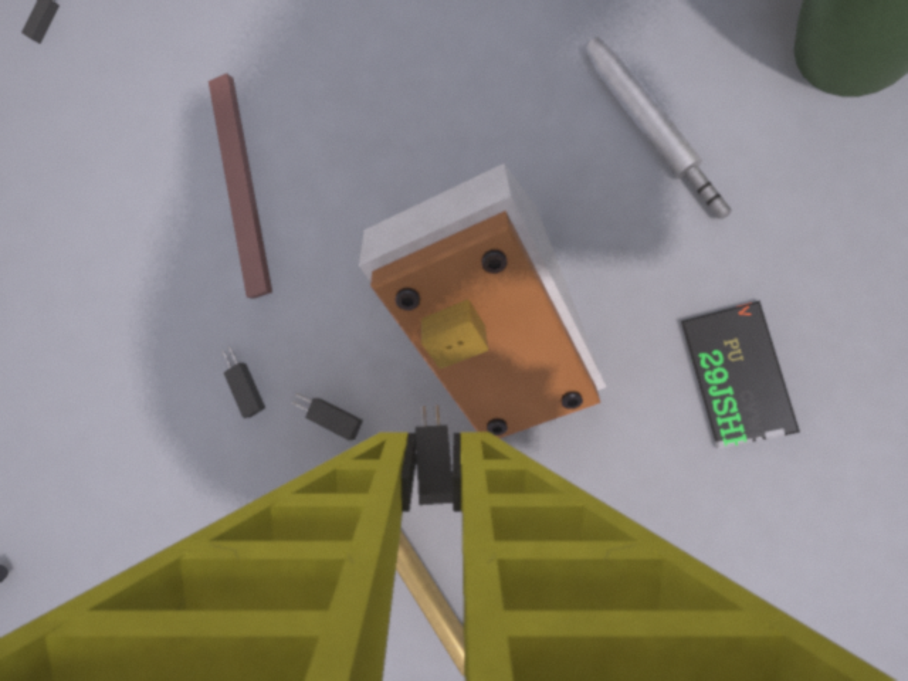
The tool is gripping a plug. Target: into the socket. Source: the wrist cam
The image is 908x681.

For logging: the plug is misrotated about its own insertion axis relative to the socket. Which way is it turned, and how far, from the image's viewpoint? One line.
clockwise 27 degrees
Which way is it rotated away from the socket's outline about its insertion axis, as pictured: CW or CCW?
CW
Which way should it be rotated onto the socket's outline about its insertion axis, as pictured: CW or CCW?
CCW
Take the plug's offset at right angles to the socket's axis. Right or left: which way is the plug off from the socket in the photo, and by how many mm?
Left, 5 mm
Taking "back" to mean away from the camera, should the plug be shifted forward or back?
forward
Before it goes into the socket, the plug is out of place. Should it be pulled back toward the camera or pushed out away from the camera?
Pulled back
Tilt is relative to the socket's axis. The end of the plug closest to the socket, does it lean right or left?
It leans left.
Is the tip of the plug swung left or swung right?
It's swung left.
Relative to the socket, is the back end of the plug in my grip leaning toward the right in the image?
Yes
